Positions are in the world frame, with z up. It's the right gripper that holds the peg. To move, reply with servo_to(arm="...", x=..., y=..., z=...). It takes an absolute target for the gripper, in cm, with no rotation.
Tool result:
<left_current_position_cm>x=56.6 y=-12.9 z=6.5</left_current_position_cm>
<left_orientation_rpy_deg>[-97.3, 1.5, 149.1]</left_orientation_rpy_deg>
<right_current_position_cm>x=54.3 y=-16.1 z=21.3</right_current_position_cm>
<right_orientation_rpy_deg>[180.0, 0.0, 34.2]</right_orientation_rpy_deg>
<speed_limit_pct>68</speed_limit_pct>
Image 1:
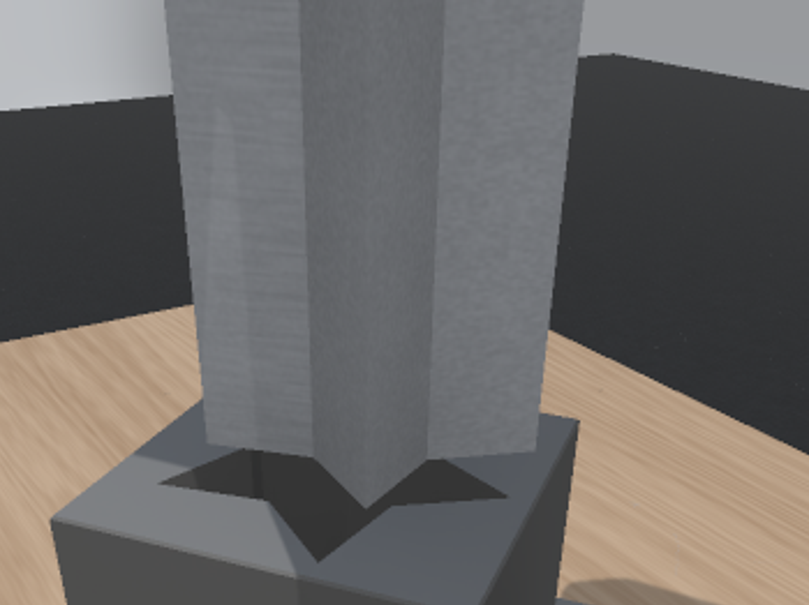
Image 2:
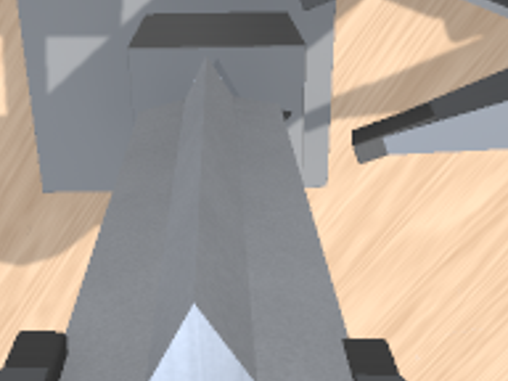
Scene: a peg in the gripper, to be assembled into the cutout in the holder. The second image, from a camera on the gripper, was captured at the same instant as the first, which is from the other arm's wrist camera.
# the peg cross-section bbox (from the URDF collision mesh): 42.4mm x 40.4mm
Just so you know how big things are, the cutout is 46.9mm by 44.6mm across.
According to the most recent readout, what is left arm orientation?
[-97.3, 1.5, 149.1]

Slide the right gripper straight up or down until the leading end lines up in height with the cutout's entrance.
servo_to(arm="right", x=54.3, y=-16.1, z=20.7)

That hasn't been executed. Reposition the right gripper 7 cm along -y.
servo_to(arm="right", x=54.3, y=-23.1, z=21.3)
